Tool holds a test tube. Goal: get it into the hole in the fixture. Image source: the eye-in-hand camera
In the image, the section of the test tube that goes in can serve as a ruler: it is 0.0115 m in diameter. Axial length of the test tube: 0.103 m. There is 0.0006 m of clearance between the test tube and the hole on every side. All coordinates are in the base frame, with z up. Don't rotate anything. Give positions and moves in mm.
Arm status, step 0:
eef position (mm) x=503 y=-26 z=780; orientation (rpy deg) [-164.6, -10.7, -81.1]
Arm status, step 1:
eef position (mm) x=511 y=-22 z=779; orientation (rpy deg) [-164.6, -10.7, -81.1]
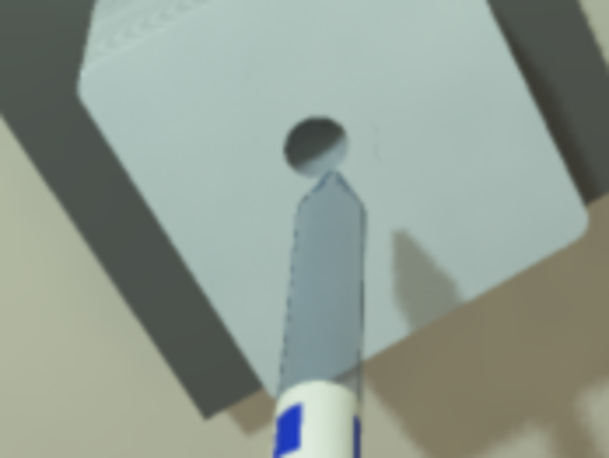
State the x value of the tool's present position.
511

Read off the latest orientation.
[-164.6, -10.7, -81.1]

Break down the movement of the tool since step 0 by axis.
x=8 y=4 z=-1
